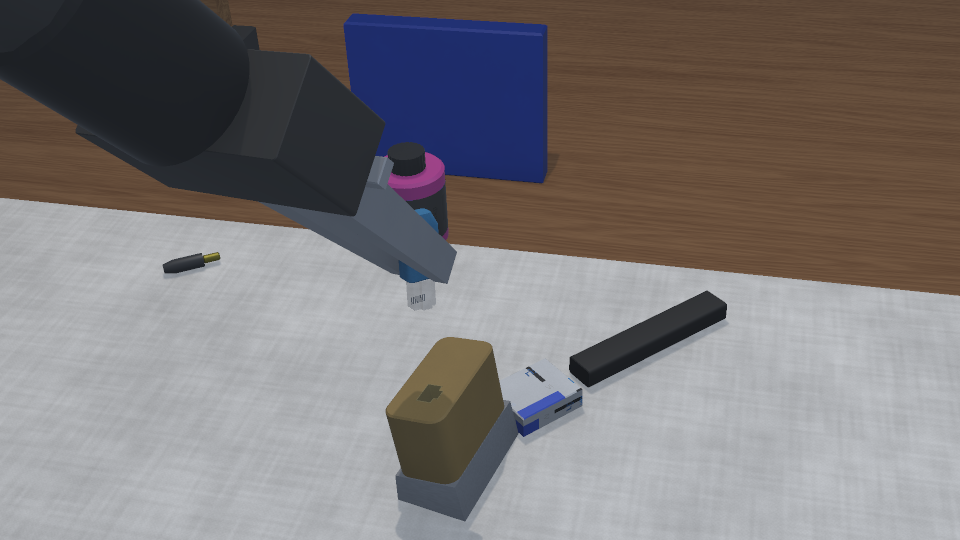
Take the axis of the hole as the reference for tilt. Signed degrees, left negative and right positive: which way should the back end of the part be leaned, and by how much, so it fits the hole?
-9°

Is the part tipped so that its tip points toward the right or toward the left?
Its tip points toward the left.

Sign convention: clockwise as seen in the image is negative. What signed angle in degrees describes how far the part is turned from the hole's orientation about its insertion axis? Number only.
-30

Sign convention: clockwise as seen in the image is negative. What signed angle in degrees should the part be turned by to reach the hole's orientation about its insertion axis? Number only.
30

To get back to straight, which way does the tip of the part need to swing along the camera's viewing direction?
Away from the camera

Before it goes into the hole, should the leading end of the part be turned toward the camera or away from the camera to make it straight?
away

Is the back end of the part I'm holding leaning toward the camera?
No.

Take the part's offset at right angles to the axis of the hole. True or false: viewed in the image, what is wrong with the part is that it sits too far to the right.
True

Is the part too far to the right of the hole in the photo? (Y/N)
Y

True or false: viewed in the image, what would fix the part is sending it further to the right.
False

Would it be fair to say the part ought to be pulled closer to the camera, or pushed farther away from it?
pulled

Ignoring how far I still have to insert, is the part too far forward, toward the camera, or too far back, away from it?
It's too far back.

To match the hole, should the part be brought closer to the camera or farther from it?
Closer
